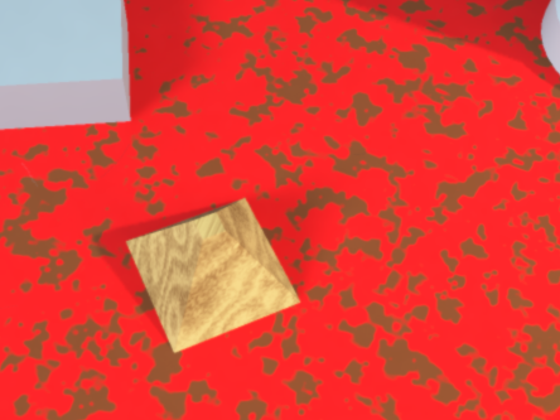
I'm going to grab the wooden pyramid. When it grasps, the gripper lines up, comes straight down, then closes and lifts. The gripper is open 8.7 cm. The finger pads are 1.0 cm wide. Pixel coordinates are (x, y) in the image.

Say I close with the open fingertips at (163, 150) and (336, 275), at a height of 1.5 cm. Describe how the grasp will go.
It slips out of the fingers as they lift.
